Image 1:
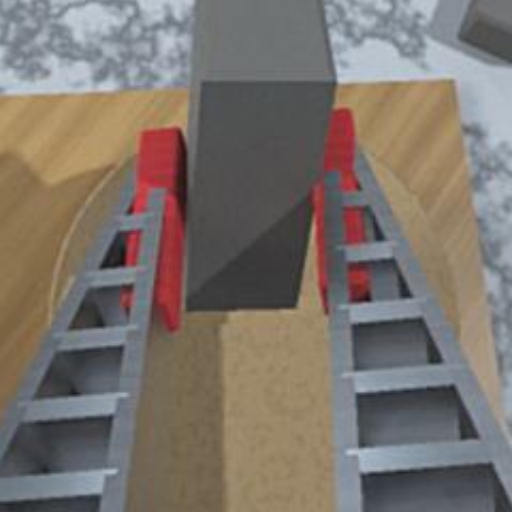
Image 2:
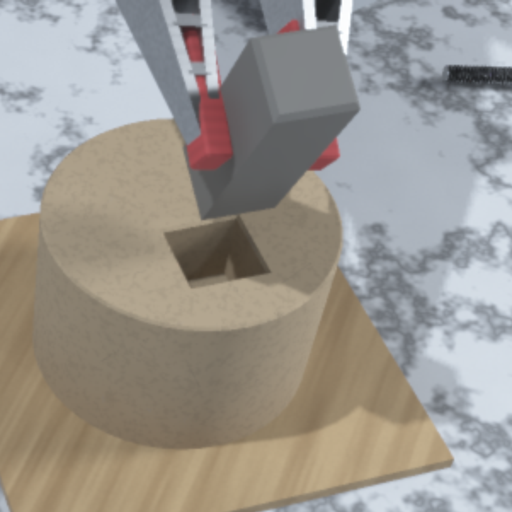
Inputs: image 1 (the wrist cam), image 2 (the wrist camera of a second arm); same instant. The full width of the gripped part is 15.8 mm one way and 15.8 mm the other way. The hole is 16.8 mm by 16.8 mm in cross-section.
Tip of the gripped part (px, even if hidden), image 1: x=237, y=267
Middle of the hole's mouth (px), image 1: x=246, y=240
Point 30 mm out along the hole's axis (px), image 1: x=266, y=199
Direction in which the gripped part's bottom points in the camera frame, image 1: [-0.08, 0.77, 0.63]
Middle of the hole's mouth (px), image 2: x=214, y=250
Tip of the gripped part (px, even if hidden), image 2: x=227, y=179
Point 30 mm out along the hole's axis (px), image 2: x=237, y=138
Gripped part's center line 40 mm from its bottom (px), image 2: x=291, y=92
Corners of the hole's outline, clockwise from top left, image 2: x=163, y=230, x=236, y=216, x=267, y=271, x=191, y=286
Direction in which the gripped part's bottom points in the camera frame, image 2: [-0.11, 0.20, 0.97]
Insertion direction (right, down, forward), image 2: [-0.01, 0.61, 0.80]
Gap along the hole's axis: 13.5 mm
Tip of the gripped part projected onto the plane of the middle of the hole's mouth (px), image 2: x=217, y=227
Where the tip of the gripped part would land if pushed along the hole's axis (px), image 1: x=230, y=281
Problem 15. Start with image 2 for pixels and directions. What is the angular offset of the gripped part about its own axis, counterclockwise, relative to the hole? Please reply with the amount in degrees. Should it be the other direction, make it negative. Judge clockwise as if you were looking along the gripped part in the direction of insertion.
-2
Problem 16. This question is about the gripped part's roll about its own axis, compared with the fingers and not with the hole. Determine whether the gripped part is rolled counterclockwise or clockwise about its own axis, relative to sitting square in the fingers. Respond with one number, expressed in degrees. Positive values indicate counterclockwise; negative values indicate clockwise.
+4
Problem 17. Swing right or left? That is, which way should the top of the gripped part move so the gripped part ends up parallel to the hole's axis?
Left
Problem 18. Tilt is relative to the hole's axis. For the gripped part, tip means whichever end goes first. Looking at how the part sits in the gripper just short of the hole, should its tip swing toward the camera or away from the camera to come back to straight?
Its tip should swing 24° toward the camera.
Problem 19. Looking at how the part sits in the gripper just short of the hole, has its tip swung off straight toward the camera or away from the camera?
Its tip has swung 24° away from the camera.
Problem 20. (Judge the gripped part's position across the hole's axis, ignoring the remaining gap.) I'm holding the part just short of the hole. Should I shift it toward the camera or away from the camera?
I should shift it toward the camera.
